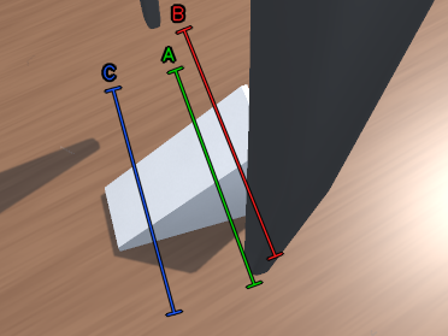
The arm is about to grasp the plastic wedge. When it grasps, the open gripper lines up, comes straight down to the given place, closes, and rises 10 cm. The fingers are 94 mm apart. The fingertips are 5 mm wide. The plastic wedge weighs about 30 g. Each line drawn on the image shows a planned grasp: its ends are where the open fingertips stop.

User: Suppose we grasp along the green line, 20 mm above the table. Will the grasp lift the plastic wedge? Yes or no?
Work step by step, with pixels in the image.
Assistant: Open fingertips: [175, 70] and [254, 284]
Way in: clear.
The fingers overlap it by 11 mm from their tips.
Width at the pads: 26 mm
Once gripped, the pads press on it head-on.
Weight: about 30 g
Center of mass: [204, 174], 2 mm horizontally from the middle of where it's gripped
The pads can hold that.
Answer: Yes
